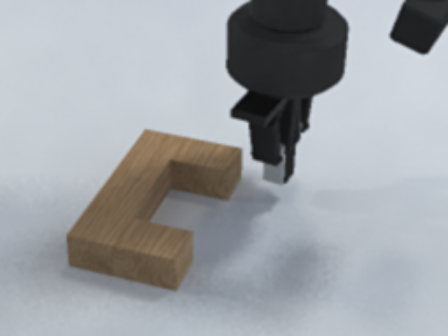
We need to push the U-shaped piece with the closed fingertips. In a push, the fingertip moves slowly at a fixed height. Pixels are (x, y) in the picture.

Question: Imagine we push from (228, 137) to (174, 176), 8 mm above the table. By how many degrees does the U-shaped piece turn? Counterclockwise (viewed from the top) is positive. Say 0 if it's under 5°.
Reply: 0
